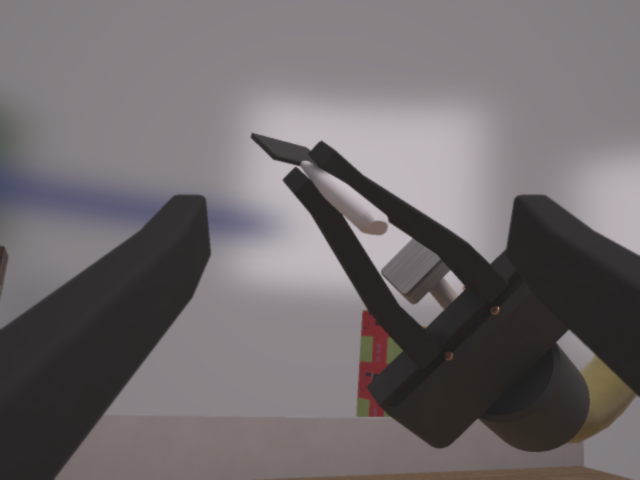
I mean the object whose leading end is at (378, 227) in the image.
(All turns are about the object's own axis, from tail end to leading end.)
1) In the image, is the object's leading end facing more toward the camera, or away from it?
toward
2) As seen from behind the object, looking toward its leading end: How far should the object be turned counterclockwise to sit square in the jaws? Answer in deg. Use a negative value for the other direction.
28.9
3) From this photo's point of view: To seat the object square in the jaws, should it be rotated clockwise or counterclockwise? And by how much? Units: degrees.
clockwise, 28.9°
